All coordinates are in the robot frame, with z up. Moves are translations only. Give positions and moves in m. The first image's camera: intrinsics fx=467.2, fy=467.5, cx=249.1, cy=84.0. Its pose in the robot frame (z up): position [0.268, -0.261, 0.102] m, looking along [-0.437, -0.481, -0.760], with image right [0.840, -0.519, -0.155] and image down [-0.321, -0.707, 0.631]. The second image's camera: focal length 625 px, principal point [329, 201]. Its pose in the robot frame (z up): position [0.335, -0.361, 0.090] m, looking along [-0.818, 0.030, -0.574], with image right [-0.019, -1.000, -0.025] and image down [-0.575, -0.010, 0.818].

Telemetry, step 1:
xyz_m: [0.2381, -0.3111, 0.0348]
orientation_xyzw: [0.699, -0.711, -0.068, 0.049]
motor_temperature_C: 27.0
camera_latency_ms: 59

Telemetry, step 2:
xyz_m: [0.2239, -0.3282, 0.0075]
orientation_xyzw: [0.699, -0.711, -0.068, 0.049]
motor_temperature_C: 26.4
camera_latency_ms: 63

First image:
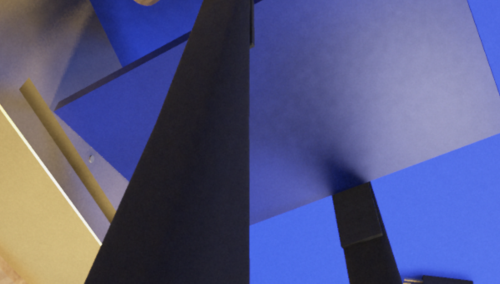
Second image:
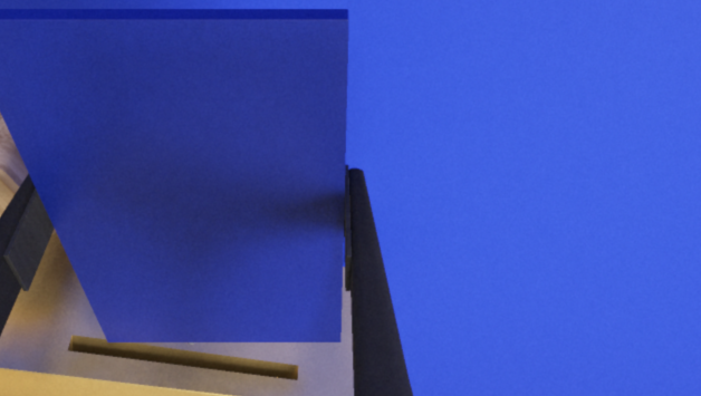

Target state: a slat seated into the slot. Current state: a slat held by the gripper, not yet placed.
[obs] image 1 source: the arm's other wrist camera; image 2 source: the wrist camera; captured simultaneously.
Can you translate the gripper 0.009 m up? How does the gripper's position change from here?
[0.0000, 0.0000, 0.0090]

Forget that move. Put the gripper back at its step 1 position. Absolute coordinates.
[0.2381, -0.3111, 0.0348]
